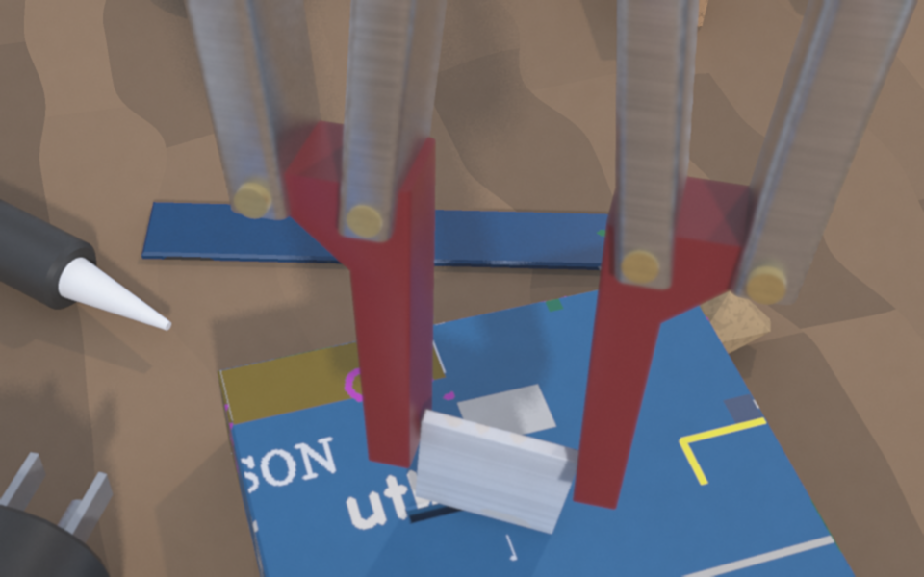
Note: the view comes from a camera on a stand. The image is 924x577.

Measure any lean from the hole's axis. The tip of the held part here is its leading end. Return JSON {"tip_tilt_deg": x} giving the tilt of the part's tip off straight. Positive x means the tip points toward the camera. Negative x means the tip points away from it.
{"tip_tilt_deg": -11.2}
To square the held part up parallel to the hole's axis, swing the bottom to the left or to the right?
right
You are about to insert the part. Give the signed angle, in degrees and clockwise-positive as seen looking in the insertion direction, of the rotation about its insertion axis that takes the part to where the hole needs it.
-31.7°
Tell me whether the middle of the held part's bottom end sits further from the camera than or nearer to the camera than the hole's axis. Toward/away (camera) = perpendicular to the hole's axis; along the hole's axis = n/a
nearer
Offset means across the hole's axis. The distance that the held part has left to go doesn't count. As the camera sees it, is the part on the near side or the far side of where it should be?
the near side
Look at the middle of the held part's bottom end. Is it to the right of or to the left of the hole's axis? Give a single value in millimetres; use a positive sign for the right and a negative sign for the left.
1
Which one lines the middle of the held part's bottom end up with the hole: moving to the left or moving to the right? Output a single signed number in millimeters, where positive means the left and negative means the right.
1
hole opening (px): (477, 498)
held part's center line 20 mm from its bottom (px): (494, 466)
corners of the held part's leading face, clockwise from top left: (418, 485), (554, 522), (551, 534), (415, 496)
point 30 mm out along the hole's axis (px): (488, 395)
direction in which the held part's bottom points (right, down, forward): [-0.06, 0.50, 0.87]
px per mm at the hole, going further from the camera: 5.0
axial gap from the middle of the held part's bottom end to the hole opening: 1 mm
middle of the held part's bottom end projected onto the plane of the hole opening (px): (484, 513)
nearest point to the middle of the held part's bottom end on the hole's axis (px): (477, 495)
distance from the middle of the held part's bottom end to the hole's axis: 3 mm
